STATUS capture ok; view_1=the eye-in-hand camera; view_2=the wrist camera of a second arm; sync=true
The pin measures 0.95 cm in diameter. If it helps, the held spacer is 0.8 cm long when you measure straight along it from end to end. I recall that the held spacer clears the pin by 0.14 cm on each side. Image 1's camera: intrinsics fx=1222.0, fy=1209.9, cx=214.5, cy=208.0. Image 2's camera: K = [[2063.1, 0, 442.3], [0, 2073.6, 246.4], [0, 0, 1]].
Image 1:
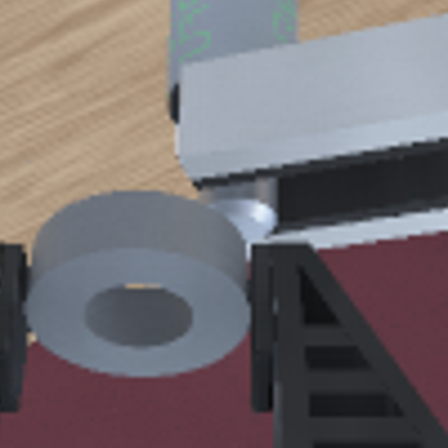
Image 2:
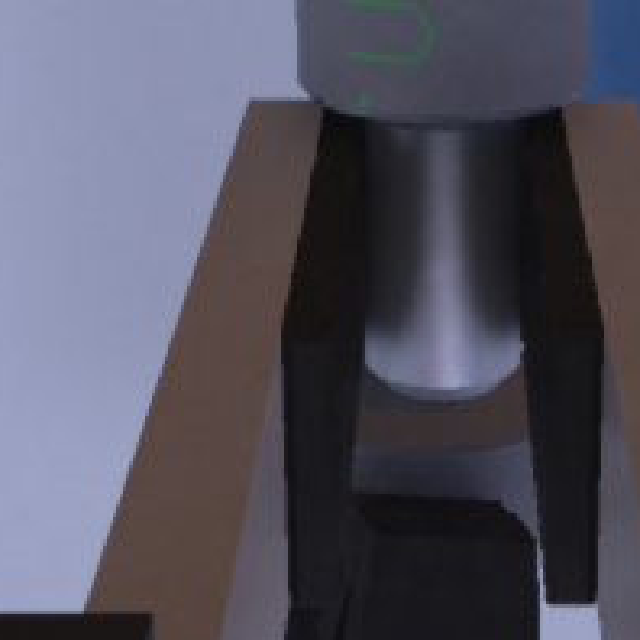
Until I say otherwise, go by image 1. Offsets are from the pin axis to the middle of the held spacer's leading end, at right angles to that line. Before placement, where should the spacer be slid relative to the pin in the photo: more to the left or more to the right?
It should be slid more to the right.
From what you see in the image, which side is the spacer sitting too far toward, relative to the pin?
The left
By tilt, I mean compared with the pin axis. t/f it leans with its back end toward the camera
true
